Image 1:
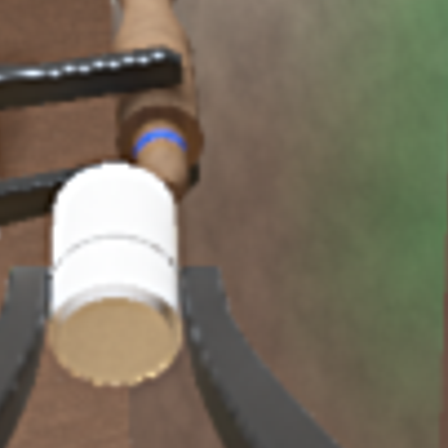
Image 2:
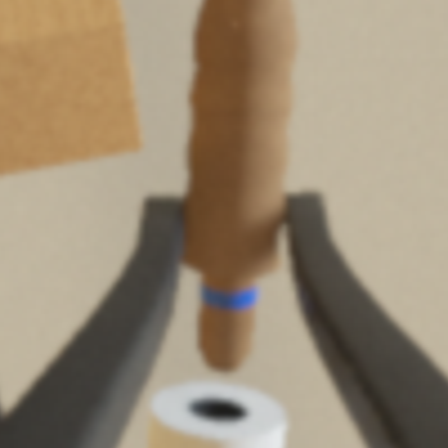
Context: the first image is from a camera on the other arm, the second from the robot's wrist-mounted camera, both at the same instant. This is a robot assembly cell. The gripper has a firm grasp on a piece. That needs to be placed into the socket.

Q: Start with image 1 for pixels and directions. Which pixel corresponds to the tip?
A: (164, 194)
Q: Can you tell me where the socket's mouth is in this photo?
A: (115, 216)
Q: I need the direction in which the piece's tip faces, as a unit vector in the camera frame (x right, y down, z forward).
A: [0.02, 0.54, -0.84]
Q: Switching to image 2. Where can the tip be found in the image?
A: (223, 365)
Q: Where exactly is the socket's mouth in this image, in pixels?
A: (218, 409)
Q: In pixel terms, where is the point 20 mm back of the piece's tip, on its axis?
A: (234, 200)
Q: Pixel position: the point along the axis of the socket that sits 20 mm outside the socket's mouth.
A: (236, 239)
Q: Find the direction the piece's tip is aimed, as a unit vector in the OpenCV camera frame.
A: [-0.06, 0.96, 0.27]
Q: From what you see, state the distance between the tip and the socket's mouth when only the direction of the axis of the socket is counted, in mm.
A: 3 mm
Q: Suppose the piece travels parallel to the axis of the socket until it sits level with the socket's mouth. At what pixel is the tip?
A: (221, 388)
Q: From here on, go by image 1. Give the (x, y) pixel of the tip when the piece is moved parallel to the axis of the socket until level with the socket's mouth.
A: (164, 207)
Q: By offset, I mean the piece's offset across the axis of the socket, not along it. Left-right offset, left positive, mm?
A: -6 mm
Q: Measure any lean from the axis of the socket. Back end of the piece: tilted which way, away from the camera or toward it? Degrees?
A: Away from the camera, 2°
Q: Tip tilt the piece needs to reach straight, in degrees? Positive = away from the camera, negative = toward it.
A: +2°
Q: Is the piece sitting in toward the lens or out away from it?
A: in
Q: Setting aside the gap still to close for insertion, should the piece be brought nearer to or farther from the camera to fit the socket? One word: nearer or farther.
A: farther
